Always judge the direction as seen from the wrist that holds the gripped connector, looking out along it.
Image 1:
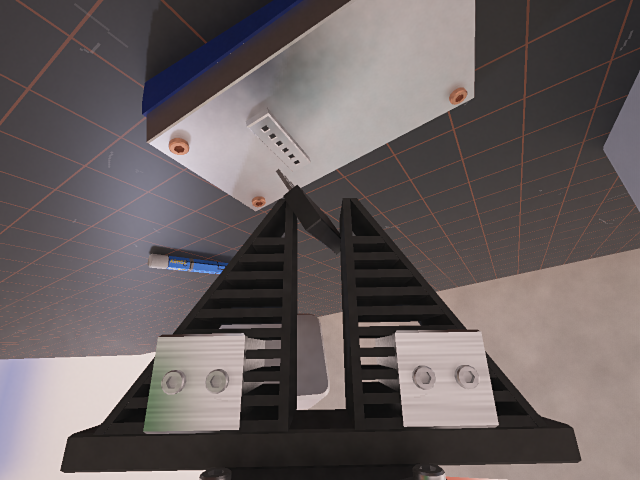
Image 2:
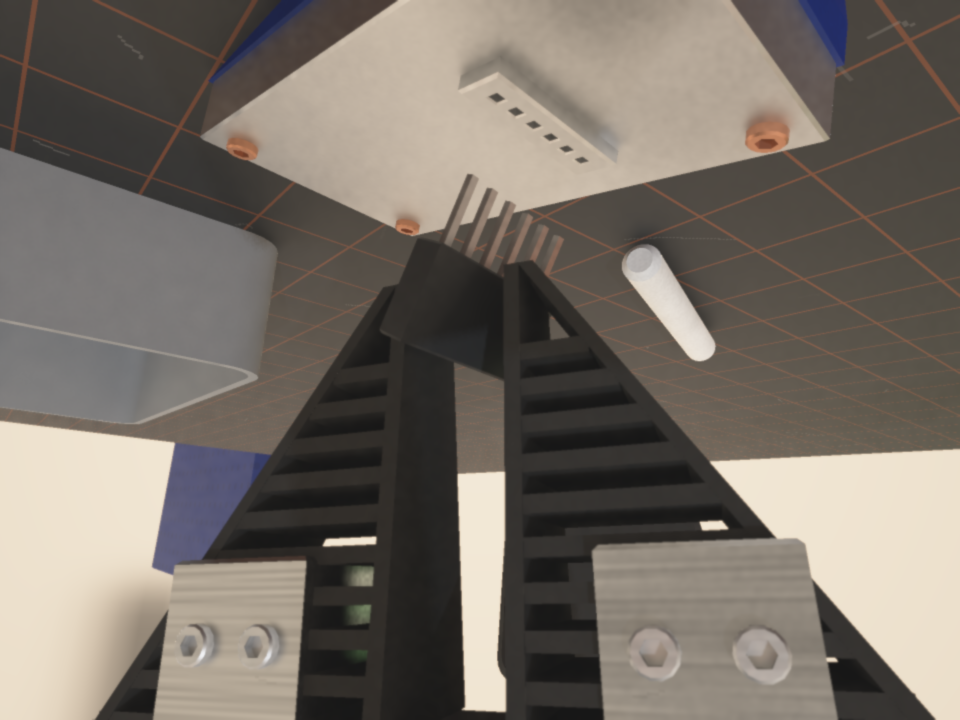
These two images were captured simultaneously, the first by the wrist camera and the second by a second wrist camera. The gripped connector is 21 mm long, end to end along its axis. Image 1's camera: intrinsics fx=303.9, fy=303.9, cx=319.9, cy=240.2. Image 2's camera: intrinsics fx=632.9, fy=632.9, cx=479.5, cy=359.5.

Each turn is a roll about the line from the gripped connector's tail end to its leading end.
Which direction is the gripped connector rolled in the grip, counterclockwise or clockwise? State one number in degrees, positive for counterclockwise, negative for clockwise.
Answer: 24.5

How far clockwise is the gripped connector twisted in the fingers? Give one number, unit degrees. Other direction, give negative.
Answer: -24.5

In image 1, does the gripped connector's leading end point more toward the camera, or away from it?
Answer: away
